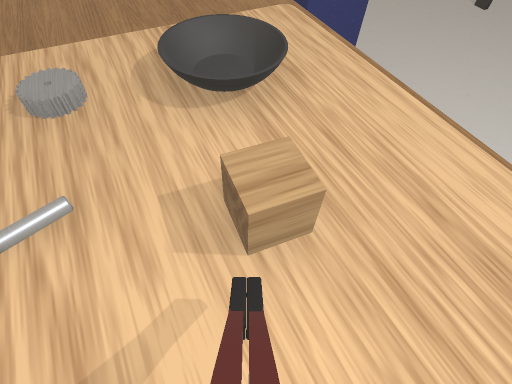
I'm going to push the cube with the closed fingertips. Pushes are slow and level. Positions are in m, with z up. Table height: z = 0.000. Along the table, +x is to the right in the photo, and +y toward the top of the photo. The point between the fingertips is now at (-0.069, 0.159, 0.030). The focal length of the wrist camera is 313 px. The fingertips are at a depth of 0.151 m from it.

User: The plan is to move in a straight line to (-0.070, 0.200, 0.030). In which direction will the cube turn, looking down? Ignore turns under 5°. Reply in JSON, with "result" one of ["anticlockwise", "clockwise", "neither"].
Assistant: {"result": "clockwise"}

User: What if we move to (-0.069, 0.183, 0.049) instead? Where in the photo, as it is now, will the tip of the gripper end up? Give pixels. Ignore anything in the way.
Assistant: (247, 220)

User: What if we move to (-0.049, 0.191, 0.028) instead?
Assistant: (282, 229)

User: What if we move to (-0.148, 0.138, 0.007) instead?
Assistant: (84, 339)

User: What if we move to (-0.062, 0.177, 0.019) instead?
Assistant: (259, 260)

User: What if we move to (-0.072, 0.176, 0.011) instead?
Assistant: (240, 267)
